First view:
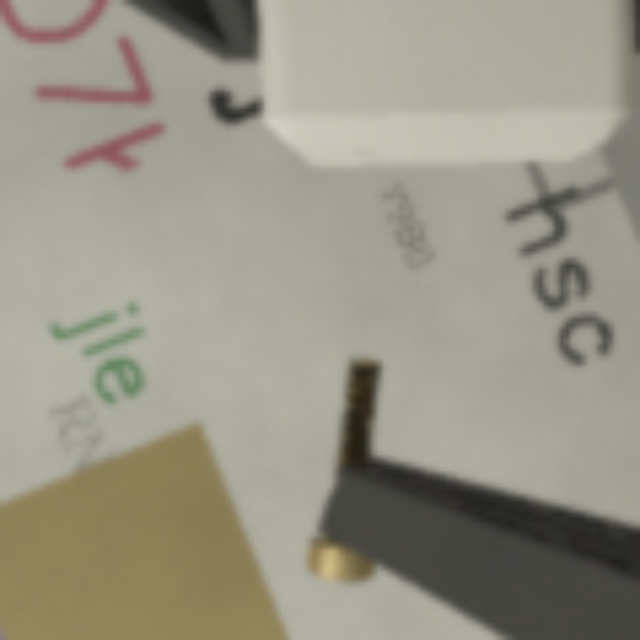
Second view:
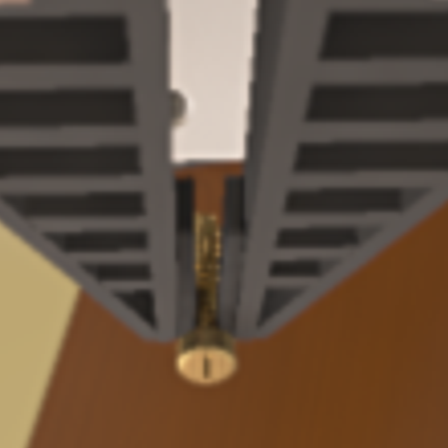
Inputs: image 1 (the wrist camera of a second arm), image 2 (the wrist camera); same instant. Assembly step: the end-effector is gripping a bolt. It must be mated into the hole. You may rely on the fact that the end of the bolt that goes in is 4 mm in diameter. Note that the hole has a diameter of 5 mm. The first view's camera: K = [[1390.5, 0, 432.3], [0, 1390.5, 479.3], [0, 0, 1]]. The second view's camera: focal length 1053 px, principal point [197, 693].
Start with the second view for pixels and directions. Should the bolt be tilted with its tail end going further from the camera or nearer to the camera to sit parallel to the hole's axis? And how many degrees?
8.4 deg nearer
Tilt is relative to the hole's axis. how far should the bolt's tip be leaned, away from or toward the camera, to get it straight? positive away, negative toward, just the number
+8.4°
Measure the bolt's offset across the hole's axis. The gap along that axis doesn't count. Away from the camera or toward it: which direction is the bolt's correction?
Toward the camera.
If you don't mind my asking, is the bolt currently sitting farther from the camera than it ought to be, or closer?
farther
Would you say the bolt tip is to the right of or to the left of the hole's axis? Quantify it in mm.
4.1 mm right
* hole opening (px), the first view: [383, 154]
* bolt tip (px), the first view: [365, 359]
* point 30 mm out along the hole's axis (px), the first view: [391, 451]
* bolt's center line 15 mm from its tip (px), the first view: [349, 498]
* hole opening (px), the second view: [171, 108]
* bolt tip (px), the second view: [203, 223]
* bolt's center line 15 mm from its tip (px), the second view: [205, 314]
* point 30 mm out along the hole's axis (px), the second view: [174, 256]
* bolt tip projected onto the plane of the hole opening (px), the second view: [199, 124]
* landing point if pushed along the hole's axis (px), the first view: [359, 158]
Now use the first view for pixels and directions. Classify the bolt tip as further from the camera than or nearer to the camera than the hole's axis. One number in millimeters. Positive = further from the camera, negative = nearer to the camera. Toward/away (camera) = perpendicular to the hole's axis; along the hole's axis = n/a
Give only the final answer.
+4.2
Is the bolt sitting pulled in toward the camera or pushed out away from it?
Pushed out away from the camera, 4.2 mm.
